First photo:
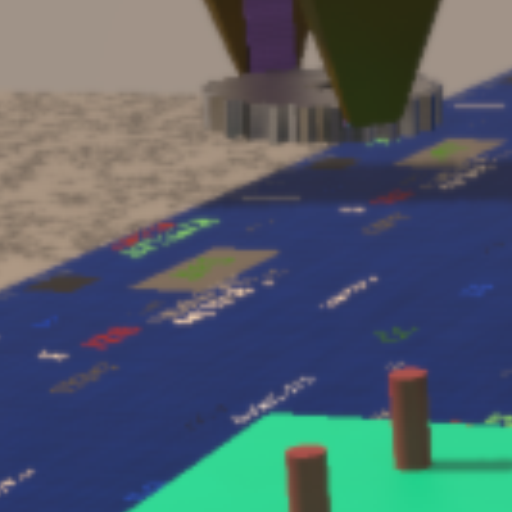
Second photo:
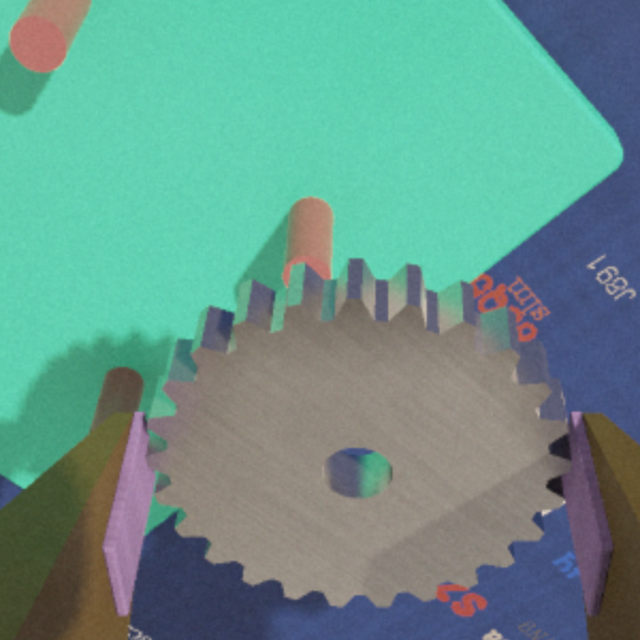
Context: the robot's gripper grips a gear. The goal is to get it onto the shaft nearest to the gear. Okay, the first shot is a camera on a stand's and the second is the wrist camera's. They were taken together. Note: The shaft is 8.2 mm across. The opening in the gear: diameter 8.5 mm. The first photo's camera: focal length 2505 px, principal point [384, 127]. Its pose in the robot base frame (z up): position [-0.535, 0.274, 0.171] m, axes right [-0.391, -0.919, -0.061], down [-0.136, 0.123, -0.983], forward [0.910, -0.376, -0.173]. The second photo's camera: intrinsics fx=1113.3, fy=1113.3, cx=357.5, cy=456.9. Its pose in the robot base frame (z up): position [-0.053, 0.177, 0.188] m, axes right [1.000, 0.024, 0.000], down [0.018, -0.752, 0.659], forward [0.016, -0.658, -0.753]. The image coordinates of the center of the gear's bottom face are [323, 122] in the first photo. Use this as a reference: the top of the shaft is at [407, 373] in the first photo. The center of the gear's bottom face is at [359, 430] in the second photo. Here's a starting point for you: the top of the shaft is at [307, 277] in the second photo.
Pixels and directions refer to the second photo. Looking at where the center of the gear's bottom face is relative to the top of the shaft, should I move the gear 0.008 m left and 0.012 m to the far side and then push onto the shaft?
No. Tilt the gear's back end 2 deg to the near side, pivoting on its leading end. Then make that move, and guide it straight on.
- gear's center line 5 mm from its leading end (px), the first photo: [322, 98]
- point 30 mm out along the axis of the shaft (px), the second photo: [300, 385]
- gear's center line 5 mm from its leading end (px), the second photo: [358, 458]
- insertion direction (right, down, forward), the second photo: [0.00, -0.66, 0.75]
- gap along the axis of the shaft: 0.055 m
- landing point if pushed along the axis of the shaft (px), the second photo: [359, 213]
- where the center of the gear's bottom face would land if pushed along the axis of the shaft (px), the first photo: [339, 373]
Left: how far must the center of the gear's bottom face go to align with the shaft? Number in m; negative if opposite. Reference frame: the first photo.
-0.014
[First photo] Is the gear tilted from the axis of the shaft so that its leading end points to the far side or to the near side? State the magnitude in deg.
far side, 1 deg
